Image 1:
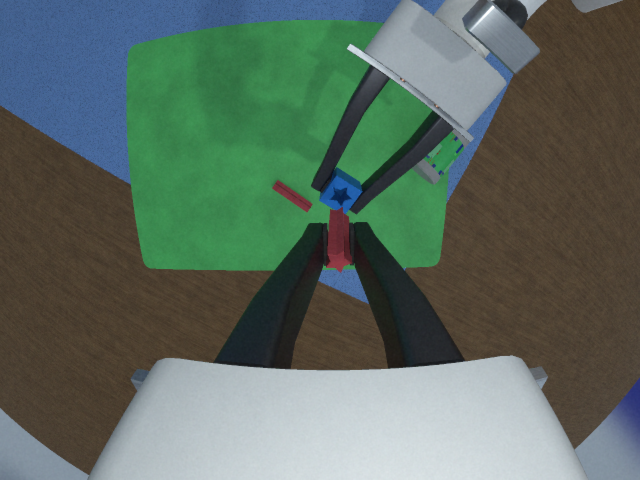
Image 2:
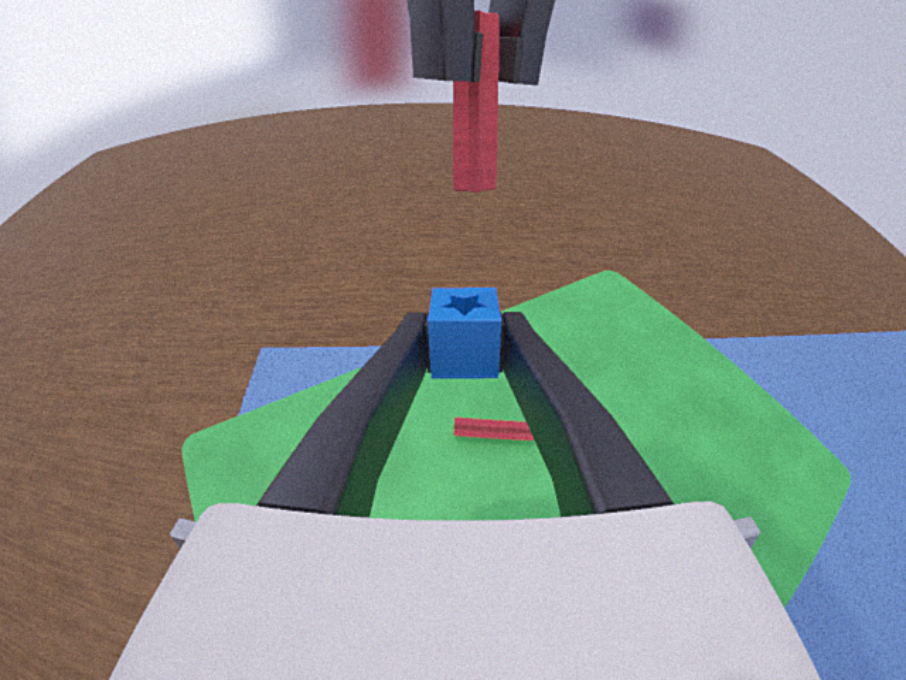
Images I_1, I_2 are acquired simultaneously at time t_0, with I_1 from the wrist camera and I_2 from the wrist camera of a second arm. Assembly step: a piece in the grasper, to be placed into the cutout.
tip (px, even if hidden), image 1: (338, 215)
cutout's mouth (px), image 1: (340, 196)
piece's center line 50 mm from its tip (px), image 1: (338, 250)
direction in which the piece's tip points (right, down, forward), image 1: [0.05, -0.47, 0.88]
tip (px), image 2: (473, 189)
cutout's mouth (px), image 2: (464, 302)
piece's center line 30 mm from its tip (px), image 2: (474, 105)
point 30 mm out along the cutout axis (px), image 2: (463, 230)
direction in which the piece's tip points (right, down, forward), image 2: [0.00, 0.86, 0.52]
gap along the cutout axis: 46 mm
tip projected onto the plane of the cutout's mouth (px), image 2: (473, 303)
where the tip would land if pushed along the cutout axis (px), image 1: (337, 193)
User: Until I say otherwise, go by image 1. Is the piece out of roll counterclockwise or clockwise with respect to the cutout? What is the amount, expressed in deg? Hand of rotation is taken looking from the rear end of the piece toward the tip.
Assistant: counterclockwise, 9.9°
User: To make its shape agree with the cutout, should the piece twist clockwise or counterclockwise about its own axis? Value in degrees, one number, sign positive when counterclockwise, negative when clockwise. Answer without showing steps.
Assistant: -9.9
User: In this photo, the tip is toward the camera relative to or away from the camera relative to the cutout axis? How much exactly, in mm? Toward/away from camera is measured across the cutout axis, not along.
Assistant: toward, 3 mm
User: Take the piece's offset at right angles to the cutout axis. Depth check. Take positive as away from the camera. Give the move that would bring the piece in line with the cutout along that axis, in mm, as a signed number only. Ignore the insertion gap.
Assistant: +3
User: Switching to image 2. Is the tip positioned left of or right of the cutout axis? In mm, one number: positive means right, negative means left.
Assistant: 4
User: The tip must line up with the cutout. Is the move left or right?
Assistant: left
